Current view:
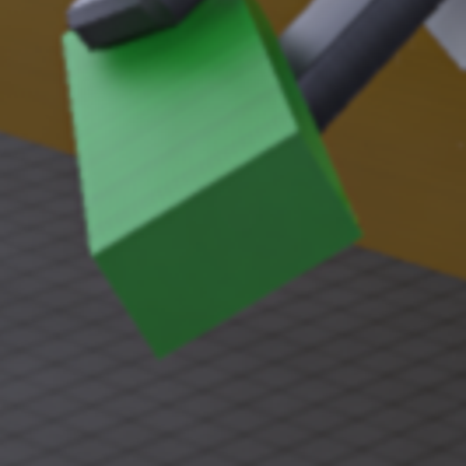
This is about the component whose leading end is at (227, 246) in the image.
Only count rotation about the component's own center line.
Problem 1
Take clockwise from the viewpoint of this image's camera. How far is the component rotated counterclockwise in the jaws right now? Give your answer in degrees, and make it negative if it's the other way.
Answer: -9
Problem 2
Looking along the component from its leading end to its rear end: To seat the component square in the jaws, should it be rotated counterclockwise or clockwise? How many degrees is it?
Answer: 9° counterclockwise
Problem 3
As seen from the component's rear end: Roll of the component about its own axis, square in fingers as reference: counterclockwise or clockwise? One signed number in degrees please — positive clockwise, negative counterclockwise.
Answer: -9
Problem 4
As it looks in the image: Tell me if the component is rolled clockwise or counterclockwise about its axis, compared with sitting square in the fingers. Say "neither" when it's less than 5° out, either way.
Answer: clockwise
